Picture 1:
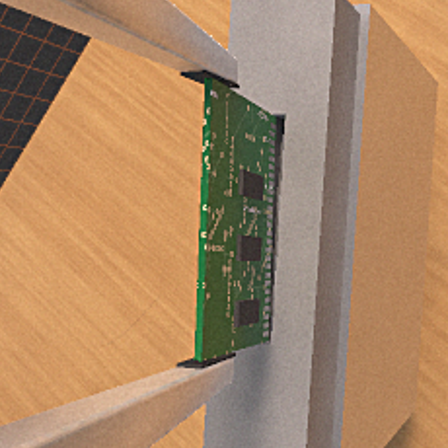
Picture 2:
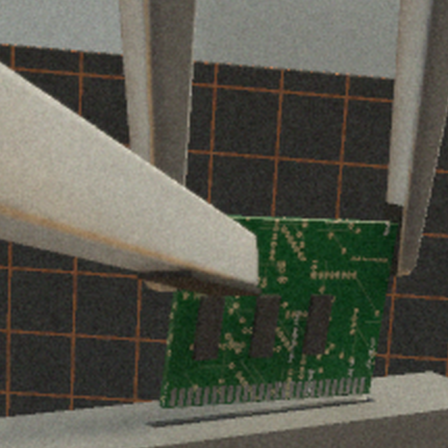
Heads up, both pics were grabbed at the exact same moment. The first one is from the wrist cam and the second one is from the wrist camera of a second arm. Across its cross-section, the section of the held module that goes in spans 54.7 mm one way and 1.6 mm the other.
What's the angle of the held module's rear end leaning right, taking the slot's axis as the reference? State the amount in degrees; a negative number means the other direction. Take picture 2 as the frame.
4
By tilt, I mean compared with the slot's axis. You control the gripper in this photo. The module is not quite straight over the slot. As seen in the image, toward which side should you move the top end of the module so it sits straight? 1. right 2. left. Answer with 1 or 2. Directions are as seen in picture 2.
2
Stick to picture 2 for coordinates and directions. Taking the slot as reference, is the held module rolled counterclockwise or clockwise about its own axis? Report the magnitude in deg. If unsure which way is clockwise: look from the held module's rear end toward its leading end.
3° counterclockwise
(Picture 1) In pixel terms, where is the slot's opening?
[271, 229]
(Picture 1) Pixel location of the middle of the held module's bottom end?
[269, 228]
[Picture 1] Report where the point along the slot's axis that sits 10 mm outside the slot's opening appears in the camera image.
[255, 229]
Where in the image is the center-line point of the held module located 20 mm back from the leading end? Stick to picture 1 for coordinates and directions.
[238, 223]
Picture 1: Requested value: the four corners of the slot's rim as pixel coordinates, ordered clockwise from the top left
[273, 115], [284, 115], [269, 342], [259, 340]
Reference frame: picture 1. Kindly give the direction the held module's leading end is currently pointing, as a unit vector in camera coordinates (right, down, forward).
[0.30, 0.06, 0.95]
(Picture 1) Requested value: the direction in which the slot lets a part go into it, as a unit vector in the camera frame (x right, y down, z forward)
[0.35, 0.01, 0.94]
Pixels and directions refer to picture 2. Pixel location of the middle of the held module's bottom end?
[270, 399]
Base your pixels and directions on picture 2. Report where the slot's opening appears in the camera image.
[266, 411]
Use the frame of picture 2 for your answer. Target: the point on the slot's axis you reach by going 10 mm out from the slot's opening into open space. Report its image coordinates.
[270, 365]
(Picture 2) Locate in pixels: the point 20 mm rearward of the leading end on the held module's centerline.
[283, 307]
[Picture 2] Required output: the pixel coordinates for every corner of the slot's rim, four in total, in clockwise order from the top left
[146, 423], [366, 397], [375, 400], [154, 427]
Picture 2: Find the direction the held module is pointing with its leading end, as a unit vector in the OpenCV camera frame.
[-0.16, 0.94, 0.29]
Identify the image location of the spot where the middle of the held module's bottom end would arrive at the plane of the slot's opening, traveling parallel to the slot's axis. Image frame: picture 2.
[269, 411]
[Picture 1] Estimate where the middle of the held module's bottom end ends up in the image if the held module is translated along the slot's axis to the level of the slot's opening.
[273, 228]
